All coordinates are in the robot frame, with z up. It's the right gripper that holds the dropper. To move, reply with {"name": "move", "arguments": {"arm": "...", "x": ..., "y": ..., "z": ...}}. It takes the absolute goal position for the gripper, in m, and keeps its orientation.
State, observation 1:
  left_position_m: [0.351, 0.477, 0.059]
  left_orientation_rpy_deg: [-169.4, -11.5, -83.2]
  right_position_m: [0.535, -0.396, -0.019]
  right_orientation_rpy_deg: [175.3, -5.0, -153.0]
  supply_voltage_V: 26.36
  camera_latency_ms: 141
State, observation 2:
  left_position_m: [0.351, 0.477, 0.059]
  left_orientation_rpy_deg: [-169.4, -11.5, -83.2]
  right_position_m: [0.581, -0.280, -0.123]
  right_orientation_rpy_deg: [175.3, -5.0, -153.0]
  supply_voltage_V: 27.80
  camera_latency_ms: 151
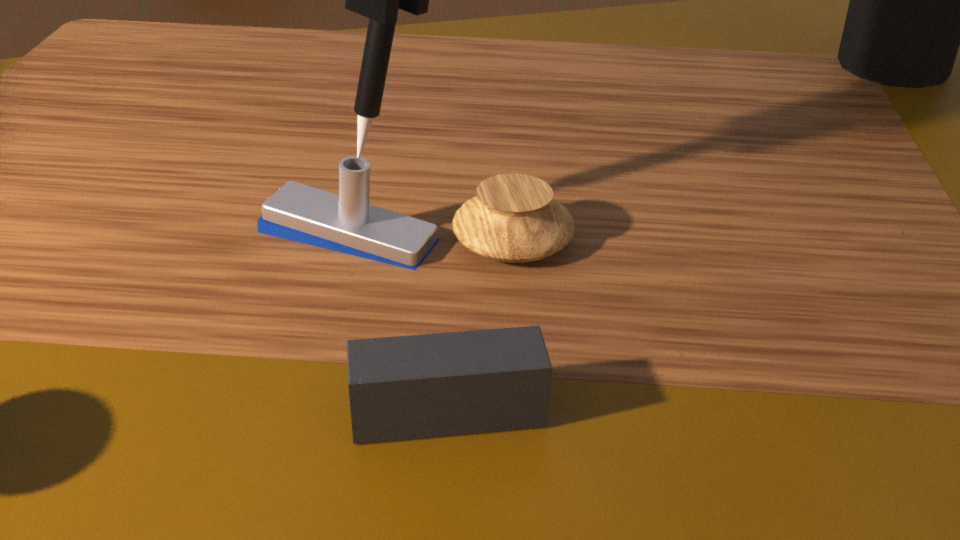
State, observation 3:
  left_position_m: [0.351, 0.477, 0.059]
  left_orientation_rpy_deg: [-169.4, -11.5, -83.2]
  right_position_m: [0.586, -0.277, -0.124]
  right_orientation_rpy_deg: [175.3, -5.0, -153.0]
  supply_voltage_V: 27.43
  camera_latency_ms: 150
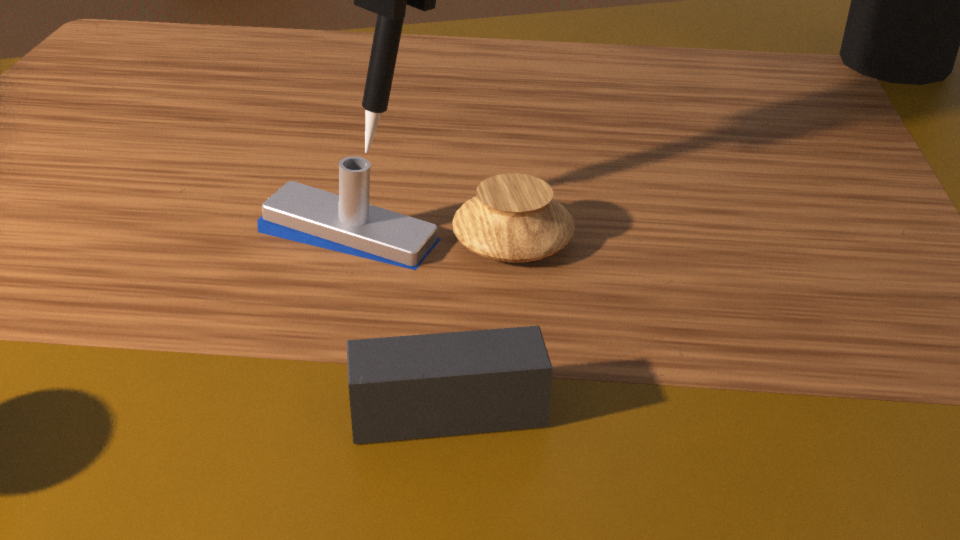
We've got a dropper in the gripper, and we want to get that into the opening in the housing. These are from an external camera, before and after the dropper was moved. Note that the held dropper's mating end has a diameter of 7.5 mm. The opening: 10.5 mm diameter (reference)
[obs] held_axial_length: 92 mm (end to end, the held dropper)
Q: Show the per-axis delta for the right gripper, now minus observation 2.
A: [0.005, 0.003, -0.001]
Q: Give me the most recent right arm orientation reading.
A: [175.3, -5.0, -153.0]
